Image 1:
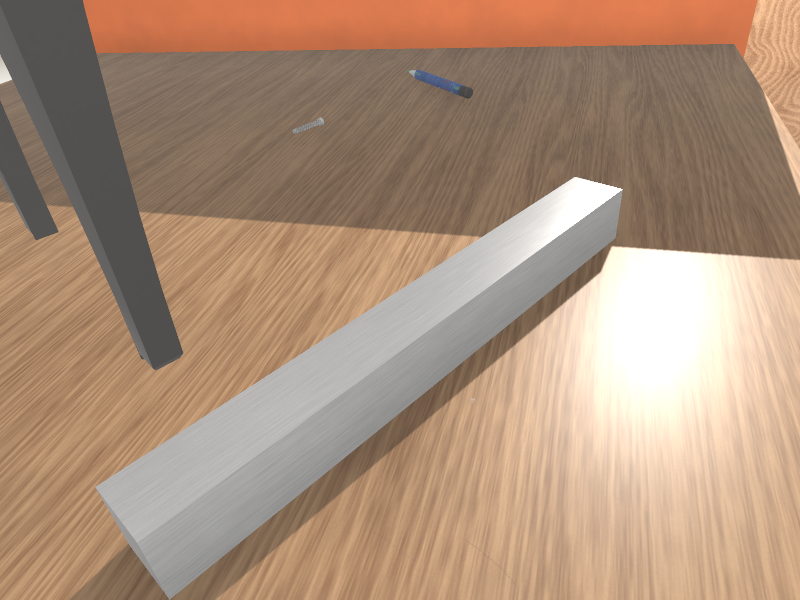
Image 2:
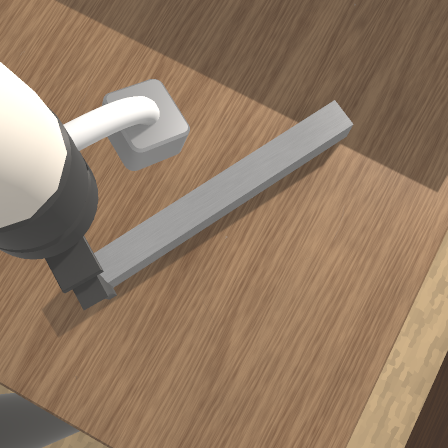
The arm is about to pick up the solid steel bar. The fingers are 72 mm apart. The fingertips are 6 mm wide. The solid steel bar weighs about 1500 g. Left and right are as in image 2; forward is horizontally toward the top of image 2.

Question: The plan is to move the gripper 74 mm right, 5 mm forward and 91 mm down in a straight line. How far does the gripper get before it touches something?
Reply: About 89 mm
